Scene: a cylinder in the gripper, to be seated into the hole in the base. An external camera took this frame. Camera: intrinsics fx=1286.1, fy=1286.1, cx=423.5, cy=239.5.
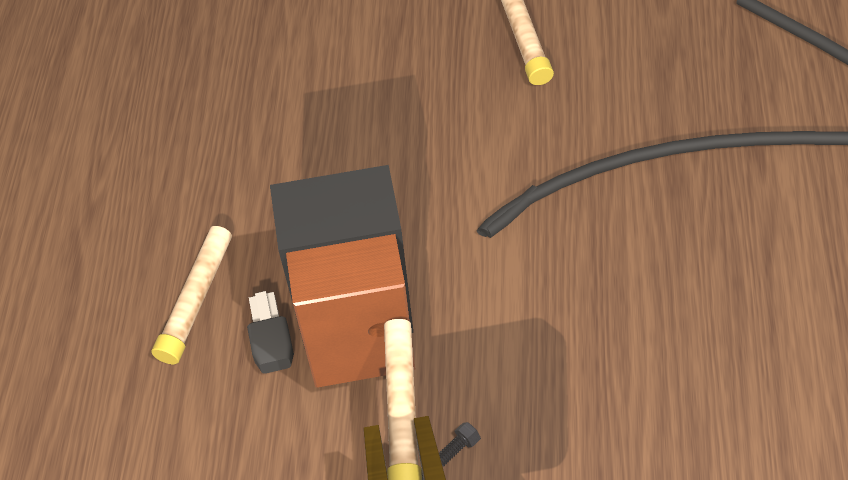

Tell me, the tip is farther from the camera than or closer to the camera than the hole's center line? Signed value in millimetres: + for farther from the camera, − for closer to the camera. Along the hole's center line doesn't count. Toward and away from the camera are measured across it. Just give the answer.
-4.0
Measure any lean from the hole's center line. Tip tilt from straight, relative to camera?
5° toward the camera.
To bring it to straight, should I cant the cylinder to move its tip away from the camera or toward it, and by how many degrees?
Tip away from the camera, 5°
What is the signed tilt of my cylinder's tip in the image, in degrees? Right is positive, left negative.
7°
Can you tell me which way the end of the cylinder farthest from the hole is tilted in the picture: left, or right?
Left
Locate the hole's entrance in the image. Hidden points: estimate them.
(381, 329)
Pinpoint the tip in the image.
(397, 324)
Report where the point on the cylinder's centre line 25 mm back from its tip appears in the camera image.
(400, 381)
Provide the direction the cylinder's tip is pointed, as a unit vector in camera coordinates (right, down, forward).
[-0.05, -0.87, 0.48]
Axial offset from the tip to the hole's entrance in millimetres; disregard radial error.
1.3 mm
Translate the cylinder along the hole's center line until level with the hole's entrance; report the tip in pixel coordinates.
(397, 322)
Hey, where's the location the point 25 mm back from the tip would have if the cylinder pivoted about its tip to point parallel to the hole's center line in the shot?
(407, 378)
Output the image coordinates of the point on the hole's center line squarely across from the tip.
(382, 332)
